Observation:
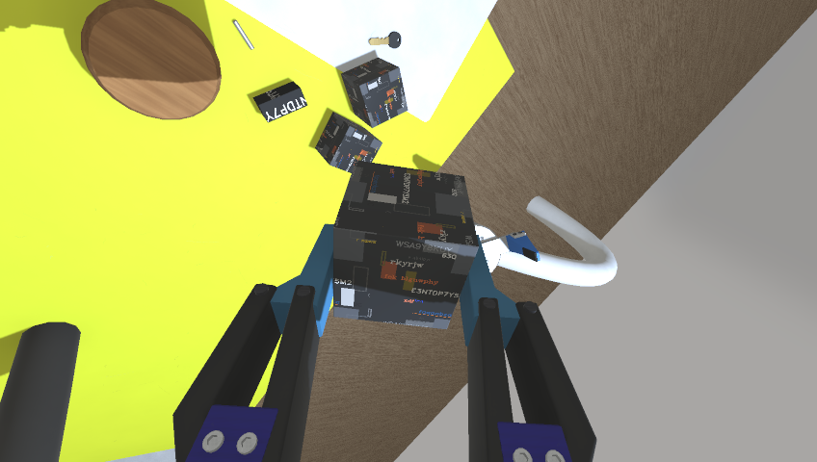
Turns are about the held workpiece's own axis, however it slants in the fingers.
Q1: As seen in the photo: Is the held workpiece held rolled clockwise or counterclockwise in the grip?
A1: clockwise
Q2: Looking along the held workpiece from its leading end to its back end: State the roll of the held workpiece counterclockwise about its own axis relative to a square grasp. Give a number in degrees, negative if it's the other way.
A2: 4.5
